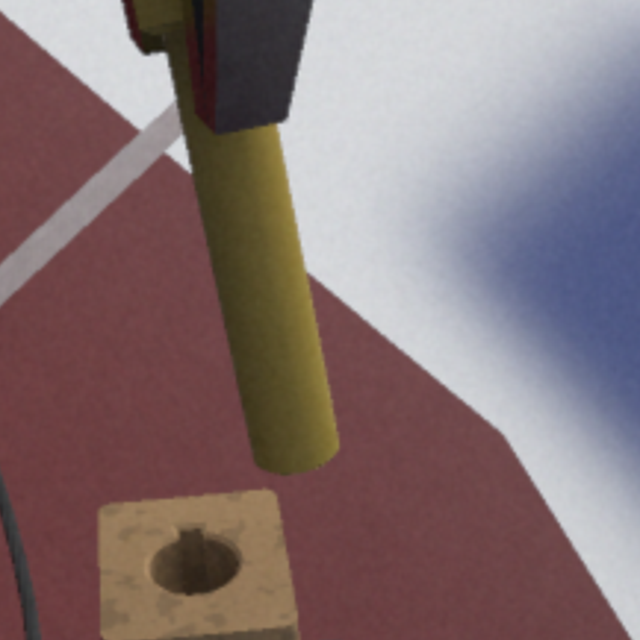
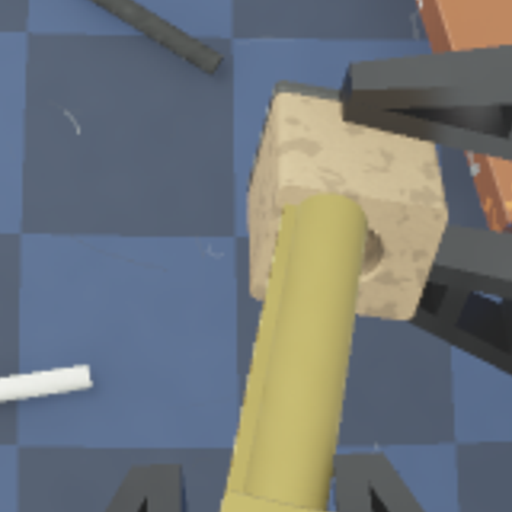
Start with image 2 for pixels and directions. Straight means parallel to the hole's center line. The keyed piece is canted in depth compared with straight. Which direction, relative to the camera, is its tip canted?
Toward the camera

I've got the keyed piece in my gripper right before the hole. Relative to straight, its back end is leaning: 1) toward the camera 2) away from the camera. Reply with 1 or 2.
2

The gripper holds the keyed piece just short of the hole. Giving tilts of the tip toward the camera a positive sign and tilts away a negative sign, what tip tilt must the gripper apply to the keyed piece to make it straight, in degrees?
-4°

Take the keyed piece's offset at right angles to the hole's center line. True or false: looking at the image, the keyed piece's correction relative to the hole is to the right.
True

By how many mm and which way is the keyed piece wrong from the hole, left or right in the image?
1.6 mm left

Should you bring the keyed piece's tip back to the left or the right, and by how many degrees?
The left, 10°

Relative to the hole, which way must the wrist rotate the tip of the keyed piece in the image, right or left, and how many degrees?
Left, 10 degrees

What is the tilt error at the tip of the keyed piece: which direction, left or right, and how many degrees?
Right, 10°

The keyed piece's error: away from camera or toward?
Toward the camera.

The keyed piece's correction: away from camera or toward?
Away from the camera.

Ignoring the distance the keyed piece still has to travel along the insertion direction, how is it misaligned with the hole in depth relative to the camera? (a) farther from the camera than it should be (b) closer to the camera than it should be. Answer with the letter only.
b
